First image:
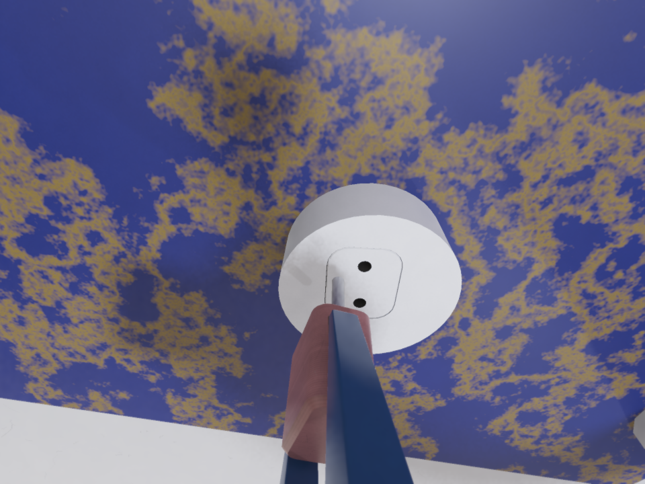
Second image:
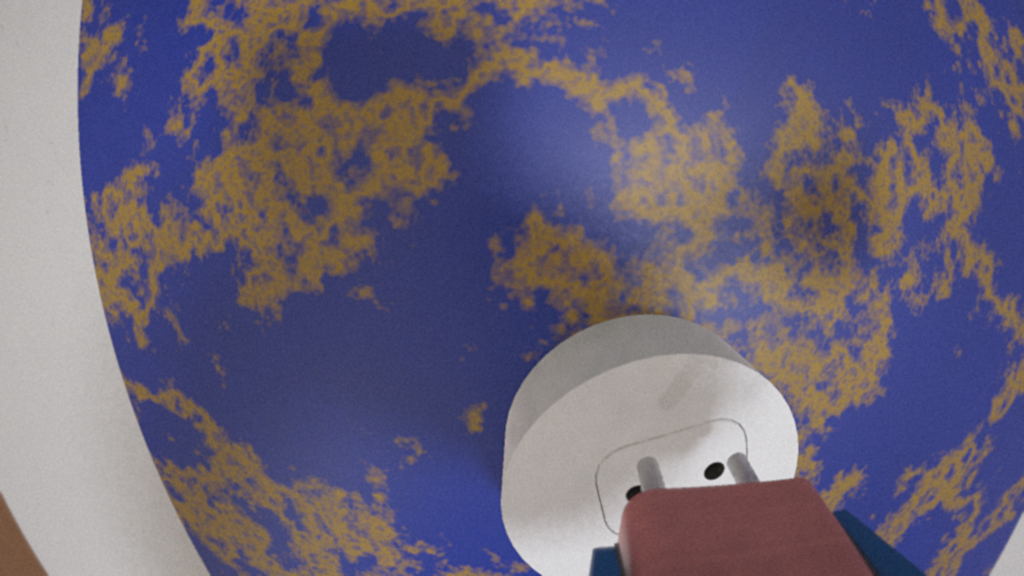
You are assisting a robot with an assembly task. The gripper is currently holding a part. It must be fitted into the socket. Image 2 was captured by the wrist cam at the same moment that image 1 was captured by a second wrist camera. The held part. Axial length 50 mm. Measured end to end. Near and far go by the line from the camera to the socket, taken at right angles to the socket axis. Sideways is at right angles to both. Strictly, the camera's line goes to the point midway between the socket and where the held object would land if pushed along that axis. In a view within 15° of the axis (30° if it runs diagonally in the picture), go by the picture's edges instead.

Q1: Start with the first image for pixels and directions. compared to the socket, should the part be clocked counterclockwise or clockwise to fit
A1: counterclockwise

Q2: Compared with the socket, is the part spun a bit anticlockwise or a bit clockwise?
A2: clockwise

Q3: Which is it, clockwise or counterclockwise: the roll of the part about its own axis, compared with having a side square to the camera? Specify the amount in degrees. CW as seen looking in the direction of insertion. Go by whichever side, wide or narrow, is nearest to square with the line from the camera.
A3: clockwise, 16.9°

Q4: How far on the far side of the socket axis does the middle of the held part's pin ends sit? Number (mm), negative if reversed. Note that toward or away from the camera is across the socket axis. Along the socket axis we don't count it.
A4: -3.3

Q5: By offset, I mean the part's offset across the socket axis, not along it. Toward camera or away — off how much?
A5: 3.3 mm toward the camera.

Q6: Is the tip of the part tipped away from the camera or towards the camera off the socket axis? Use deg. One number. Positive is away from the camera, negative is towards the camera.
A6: -3.9

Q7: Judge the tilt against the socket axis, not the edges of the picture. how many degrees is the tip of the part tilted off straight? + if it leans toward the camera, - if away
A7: +3.9°

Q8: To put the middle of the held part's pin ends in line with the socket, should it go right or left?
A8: right
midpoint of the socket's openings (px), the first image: x=362, y=285
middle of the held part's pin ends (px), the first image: x=329, y=297
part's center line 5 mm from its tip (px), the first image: x=329, y=307
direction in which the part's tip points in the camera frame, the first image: [0.04, -0.60, 0.80]
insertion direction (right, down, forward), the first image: [0.03, -0.55, 0.84]
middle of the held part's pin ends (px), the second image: x=692, y=462
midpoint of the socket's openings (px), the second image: x=676, y=483
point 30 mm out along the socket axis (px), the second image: x=717, y=575
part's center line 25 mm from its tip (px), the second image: x=726, y=548
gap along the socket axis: 10.2 mm
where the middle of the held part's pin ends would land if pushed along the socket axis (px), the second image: x=678, y=436
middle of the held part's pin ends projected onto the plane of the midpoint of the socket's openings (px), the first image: x=330, y=280
